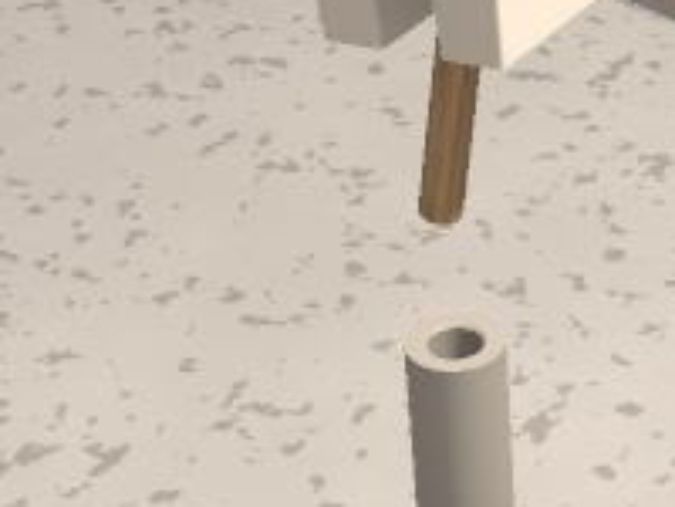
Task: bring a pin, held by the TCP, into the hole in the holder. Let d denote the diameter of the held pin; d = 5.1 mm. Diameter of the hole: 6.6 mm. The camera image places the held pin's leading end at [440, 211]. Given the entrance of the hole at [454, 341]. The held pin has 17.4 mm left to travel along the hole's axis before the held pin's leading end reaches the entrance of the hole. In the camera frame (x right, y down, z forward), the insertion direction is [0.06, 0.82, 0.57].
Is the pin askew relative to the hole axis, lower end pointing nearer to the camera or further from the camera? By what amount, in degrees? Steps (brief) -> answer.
If it were straight, the pin would be seen about 59° from end-on
It's seen about 53° from end-on
Its top leans 59 - 53 = 6° nearer to the camera, so its lower end points further from the camera
=> further, 6°
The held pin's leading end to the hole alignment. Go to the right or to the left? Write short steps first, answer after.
Lower end at [440, 211], hole at [454, 341]
Gap along the axis ≈ 17.4 mm
Pushed straight in, it lands at [449, 339]
Its miss has a component of 5.8 px to the left
Scale that way ≈ 8.63 px/mm
Offset = 5.8 / 8.63 = 0.7 mm
=> right
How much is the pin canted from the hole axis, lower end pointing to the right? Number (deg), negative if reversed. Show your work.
Lower end at [440, 211]
10 mm back along its center line: [448, 138]
If it were straight, that would be at [435, 133]
The difference has a component of 13.0 px to the right
At about 9.12 px/mm, that's 13.0 / 9.12 = 1.4 mm
Its top leans asin(1.4 / 10) = 8° that way, so its lower end points to the left
=> -8
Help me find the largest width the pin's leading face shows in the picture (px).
45 px
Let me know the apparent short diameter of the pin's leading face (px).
27 px
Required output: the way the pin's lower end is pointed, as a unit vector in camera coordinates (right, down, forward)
[-0.08, 0.76, 0.65]
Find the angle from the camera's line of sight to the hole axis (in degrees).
56°
